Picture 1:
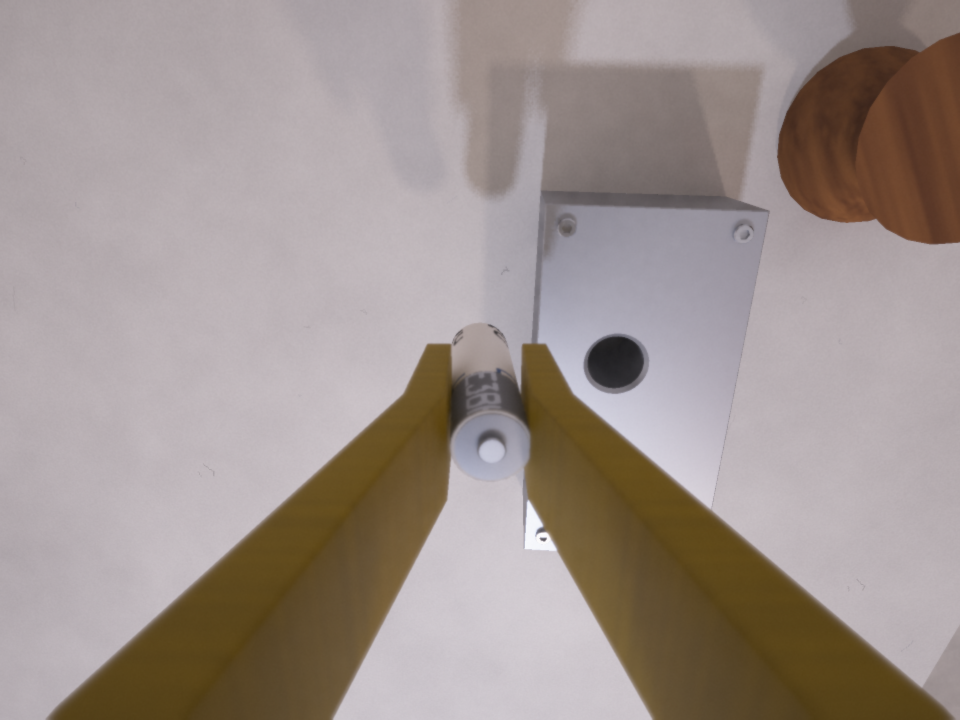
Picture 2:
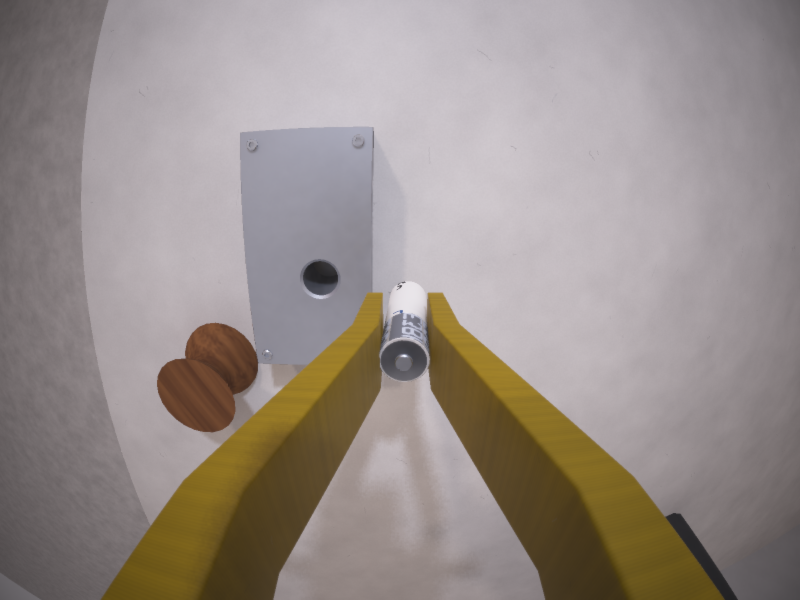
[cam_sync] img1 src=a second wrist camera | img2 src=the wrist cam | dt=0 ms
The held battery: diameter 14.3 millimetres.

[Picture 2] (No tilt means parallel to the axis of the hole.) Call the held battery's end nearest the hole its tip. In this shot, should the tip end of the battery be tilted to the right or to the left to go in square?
It should be tilted to the left.
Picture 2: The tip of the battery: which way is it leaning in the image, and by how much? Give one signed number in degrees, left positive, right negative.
-6°
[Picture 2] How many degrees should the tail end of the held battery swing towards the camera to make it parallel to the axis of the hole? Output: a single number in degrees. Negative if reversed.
1
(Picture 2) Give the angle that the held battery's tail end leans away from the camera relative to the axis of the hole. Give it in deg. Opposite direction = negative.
1
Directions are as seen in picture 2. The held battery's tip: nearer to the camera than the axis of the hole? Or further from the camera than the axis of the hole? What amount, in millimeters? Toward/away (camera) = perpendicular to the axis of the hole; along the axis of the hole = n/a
1 mm further
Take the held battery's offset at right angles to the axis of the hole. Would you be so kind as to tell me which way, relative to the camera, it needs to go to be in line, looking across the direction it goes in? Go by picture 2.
Toward the camera
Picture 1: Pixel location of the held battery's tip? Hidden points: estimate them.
(479, 349)
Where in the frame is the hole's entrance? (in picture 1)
(616, 364)
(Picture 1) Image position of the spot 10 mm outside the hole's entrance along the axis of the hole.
(622, 379)
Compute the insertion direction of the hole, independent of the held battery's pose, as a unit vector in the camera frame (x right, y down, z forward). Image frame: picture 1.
[0.06, -0.36, 0.93]
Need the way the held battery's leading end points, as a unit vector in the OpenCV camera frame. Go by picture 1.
[-0.04, -0.35, 0.94]
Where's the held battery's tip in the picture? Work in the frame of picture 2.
(408, 298)
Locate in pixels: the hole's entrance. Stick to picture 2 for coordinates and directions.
(320, 279)
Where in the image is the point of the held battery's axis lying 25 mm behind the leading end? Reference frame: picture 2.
(406, 324)
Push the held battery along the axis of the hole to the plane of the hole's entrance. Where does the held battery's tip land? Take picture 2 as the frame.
(406, 291)
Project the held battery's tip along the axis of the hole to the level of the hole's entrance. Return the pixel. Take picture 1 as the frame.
(481, 339)
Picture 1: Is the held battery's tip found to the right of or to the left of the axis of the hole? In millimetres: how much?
34 mm left
